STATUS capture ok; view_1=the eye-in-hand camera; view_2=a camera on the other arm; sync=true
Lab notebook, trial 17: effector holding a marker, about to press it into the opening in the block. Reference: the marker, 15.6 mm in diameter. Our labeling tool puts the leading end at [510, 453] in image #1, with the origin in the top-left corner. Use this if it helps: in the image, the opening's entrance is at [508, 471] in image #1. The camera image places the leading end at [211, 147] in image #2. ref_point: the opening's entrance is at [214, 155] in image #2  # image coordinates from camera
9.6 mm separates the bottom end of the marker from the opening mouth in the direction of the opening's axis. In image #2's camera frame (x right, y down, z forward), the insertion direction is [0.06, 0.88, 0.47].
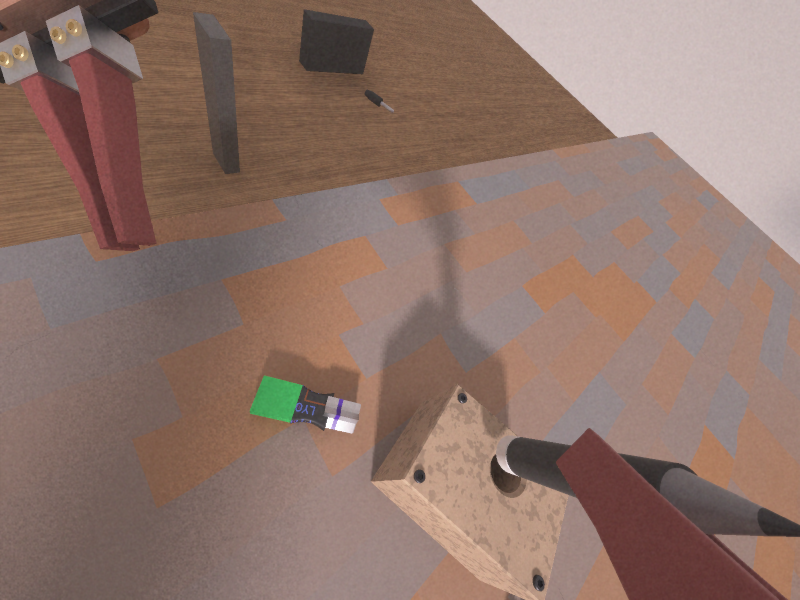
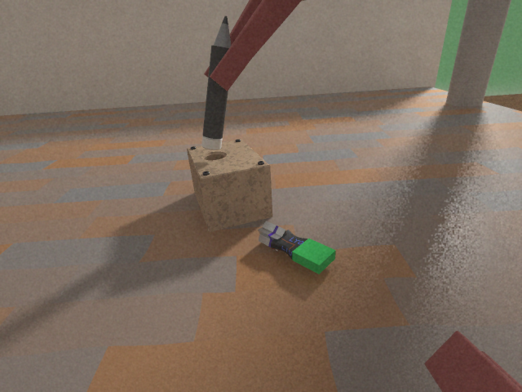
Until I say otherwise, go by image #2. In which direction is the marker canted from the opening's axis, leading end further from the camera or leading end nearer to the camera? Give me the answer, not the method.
nearer
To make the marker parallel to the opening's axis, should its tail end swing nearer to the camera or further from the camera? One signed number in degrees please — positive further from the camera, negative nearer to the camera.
-4
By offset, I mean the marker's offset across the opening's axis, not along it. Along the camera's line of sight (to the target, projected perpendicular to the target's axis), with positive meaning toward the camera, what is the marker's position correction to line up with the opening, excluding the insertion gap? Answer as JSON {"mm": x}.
{"mm": -8.0}
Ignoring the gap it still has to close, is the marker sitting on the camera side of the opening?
Yes
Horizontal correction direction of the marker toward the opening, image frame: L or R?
R
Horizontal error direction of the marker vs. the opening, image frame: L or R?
L
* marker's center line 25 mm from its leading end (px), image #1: [547, 463]
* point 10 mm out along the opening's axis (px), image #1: [522, 470]
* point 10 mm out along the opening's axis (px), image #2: [212, 144]
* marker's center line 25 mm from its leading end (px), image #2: [214, 116]
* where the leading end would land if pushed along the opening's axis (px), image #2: [212, 159]
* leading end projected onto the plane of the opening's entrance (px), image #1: [497, 455]
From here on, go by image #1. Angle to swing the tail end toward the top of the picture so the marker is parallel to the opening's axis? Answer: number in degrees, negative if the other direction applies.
+12
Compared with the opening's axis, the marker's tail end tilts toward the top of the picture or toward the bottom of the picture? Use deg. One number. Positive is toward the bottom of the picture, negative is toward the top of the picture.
+12
